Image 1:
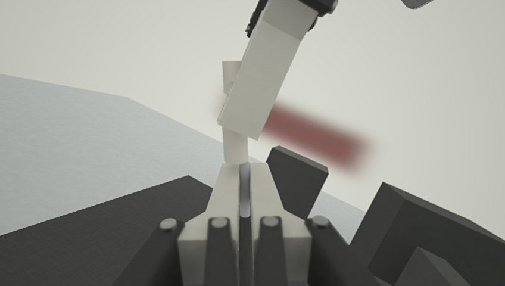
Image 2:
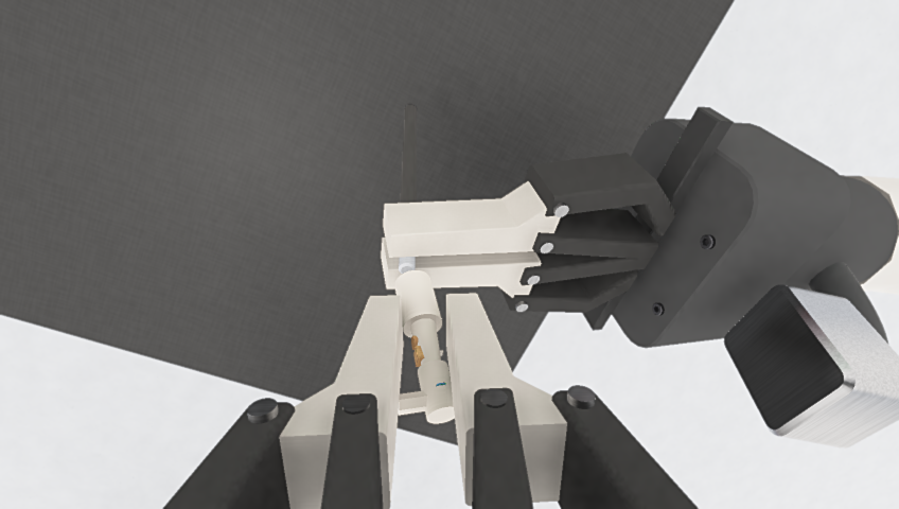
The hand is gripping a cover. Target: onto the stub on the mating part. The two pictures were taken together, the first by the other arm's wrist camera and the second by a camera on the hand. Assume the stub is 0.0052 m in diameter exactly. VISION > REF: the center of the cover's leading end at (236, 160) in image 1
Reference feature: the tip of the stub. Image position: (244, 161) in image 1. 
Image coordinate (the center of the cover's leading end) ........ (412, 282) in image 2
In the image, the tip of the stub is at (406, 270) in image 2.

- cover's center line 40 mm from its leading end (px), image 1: (232, 72)
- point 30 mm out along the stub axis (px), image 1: (243, 98)
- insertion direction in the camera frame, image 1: [0.00, 0.99, 0.15]
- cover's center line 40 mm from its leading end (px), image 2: (439, 398)
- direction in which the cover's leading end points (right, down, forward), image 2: [-0.23, -0.68, 0.69]
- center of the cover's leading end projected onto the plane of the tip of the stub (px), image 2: (412, 279)
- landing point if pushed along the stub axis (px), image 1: (236, 162)
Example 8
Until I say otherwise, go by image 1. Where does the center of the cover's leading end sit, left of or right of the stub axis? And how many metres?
left, 0.0040 m
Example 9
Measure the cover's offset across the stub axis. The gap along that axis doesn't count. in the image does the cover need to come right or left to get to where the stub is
right
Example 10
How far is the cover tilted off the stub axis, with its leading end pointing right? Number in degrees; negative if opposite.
1
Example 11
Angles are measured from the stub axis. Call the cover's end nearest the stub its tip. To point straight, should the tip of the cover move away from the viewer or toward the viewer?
toward
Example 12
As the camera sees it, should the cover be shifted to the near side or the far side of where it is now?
the far side
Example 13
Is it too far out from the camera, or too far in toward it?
Too far in toward the camera, 2.1 mm.
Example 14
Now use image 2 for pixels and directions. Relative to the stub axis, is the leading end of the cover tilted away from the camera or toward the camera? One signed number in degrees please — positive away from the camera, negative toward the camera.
-2
